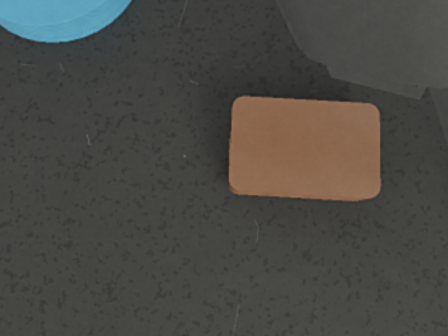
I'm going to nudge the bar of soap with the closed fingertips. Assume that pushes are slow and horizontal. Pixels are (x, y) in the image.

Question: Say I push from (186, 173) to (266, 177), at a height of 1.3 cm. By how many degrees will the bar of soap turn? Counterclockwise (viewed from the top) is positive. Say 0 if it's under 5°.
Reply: 11
